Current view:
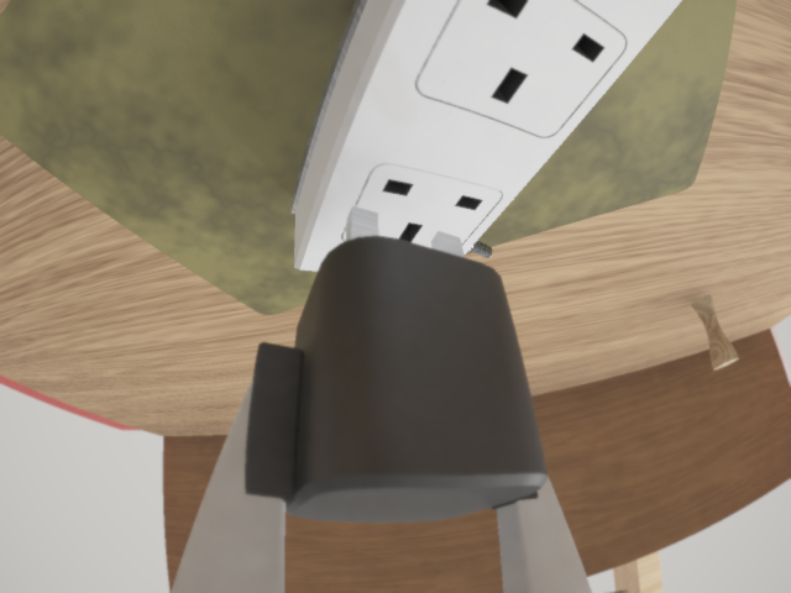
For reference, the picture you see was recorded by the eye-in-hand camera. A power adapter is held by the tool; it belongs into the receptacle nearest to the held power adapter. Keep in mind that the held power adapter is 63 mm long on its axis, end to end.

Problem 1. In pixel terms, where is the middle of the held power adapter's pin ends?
[390, 252]
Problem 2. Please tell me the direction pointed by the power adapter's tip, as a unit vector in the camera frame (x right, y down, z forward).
[-0.05, -0.78, 0.62]
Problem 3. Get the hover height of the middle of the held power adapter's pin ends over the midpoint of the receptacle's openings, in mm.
14 mm
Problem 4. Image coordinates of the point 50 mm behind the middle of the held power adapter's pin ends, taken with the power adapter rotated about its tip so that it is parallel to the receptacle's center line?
[418, 451]
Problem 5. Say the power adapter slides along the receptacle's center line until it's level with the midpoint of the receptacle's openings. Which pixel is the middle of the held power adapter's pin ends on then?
[384, 210]
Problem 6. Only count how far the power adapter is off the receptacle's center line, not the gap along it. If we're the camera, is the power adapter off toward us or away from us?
toward us
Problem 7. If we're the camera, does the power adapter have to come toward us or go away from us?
away from us
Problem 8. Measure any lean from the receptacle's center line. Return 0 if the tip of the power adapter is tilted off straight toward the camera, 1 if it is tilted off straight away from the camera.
1
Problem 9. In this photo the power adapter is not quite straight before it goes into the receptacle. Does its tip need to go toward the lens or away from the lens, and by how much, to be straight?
Toward the lens, 10°
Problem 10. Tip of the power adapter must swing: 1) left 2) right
1
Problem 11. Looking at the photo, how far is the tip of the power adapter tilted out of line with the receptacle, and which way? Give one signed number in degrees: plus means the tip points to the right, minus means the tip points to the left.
3°
